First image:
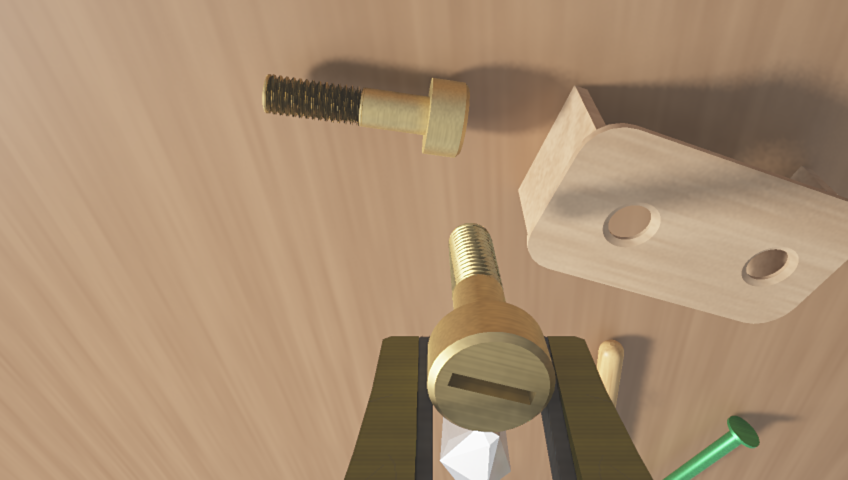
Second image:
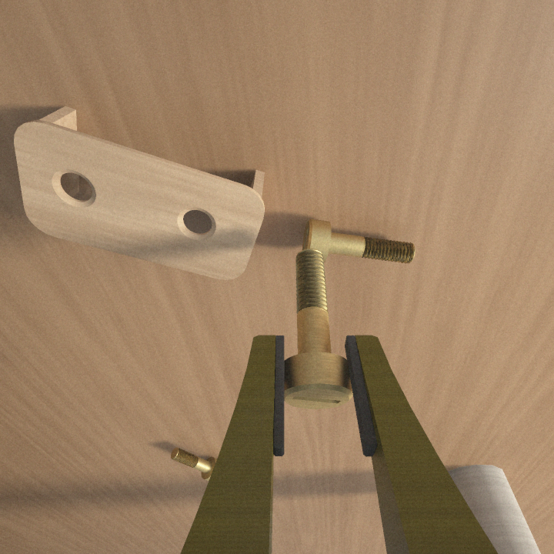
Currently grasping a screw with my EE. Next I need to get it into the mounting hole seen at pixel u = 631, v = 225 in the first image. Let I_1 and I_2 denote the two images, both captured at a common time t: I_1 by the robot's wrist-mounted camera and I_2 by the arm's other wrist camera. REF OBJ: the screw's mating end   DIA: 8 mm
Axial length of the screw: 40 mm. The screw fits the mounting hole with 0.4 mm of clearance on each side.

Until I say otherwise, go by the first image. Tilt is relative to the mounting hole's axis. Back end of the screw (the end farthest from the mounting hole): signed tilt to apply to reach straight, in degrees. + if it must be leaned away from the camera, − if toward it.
12°

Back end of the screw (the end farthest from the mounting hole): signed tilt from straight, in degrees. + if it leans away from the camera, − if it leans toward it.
-12°

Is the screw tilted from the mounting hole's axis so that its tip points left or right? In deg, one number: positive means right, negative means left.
-5

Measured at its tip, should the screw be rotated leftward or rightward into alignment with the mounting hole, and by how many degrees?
Rightward, 5°

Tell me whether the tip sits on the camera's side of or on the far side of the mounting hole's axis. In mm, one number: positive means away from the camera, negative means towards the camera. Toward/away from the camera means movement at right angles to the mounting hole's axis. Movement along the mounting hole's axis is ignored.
-15

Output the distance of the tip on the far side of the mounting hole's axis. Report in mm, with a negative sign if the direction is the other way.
-15
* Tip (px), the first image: (470,241)
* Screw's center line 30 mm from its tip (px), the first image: (484,340)
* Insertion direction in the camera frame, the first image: [0.00, -0.63, 0.78]
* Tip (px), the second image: (309,257)
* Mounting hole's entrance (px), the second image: (196,224)
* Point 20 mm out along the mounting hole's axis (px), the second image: (181,265)
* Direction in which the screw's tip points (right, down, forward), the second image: [0.01, -0.80, 0.60]
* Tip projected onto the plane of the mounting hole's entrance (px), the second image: (307,236)
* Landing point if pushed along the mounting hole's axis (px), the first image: (467,208)

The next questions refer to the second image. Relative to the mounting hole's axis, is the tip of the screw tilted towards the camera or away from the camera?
Towards
